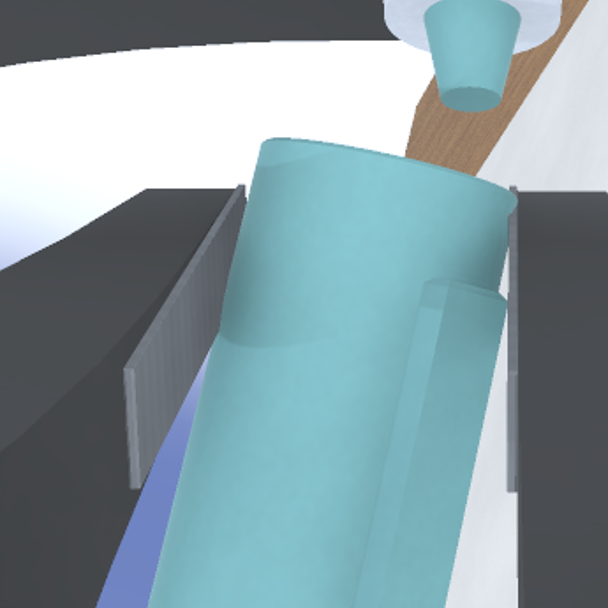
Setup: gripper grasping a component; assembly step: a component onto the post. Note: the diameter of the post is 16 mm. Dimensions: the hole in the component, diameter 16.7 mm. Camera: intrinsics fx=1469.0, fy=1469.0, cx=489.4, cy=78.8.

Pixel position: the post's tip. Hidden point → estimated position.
(470, 99)

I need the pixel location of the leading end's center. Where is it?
(390, 169)

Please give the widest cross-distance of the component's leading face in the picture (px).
261 px

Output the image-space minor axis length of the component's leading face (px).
29 px

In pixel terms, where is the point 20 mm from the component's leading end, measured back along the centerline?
(328, 442)

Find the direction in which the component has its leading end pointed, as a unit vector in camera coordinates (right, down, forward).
[0.21, -0.96, 0.18]

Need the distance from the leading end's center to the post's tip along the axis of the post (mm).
8.1 mm

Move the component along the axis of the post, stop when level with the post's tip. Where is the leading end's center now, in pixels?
(394, 71)

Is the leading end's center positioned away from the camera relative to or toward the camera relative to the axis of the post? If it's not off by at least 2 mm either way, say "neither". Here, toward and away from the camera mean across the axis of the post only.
toward

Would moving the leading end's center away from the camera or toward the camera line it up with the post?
away

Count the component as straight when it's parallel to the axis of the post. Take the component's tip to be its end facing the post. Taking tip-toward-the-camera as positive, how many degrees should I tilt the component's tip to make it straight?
-15 degrees

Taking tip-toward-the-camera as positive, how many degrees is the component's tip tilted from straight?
15 degrees

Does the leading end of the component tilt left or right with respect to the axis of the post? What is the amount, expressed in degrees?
right, 11°

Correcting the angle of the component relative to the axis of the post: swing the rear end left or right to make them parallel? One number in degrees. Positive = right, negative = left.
+11
